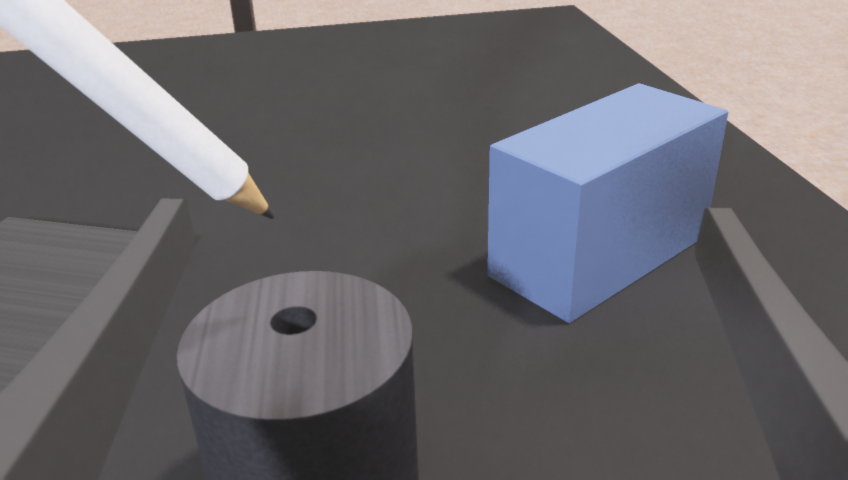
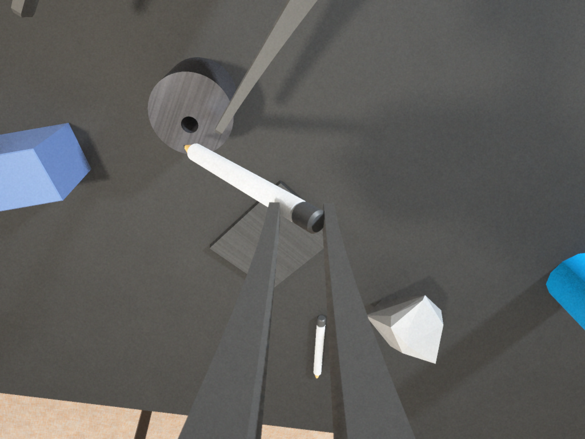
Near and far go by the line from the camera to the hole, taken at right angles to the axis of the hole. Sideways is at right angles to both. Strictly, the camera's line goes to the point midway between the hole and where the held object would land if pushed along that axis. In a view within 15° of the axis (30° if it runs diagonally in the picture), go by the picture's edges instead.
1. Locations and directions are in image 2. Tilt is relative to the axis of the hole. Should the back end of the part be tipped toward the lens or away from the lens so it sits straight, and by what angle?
Away from the lens, 21°
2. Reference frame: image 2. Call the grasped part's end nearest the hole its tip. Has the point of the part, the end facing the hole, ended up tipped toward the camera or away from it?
Away from it
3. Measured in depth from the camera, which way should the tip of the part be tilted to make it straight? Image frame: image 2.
Toward the camera
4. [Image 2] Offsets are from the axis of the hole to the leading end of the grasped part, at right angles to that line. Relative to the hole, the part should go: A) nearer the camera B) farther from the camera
A
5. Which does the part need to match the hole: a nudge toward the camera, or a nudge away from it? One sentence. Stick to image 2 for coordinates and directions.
It needs a nudge toward the camera.
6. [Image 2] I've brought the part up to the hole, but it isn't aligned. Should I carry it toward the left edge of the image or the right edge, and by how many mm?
The left edge, 1.7 mm
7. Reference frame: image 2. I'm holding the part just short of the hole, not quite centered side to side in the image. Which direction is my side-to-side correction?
Leftward.
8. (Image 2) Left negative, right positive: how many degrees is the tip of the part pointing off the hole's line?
-29°
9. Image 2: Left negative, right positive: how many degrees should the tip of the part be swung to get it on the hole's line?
29°
